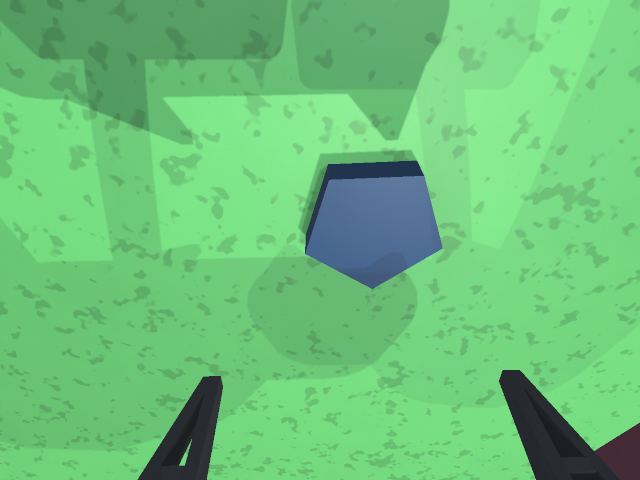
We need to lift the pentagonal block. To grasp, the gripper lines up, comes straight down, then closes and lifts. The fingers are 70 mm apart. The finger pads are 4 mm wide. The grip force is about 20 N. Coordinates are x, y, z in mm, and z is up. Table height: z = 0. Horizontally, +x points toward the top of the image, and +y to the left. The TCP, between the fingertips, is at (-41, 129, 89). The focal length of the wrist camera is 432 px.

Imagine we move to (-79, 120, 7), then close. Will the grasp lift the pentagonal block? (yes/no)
no

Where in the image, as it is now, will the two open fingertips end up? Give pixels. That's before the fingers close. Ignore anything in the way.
(283, 285) and (436, 282)

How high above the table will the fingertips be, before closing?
7 mm

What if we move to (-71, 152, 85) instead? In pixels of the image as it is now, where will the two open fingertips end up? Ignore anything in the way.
(159, 435) and (395, 430)

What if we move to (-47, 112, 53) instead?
(296, 301) and (510, 297)

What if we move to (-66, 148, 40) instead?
(202, 316) and (388, 312)
